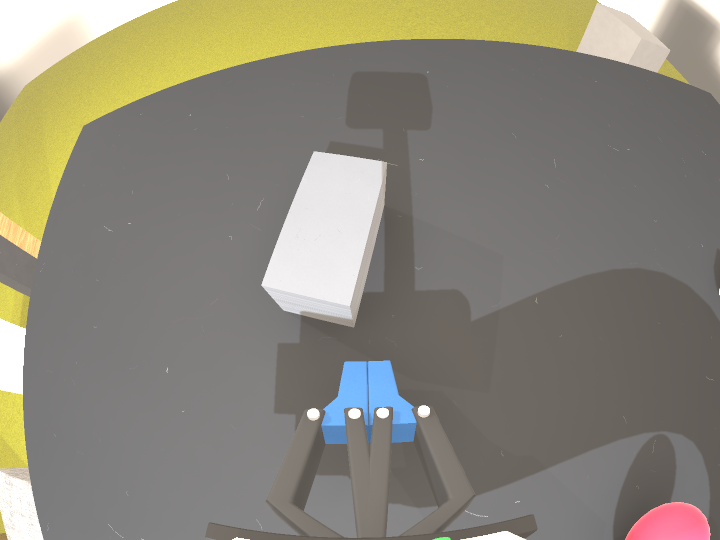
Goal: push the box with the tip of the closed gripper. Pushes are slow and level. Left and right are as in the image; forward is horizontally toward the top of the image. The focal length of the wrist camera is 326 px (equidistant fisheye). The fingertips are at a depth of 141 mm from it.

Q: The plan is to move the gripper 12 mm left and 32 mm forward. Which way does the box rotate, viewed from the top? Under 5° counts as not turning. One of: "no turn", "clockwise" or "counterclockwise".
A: no turn
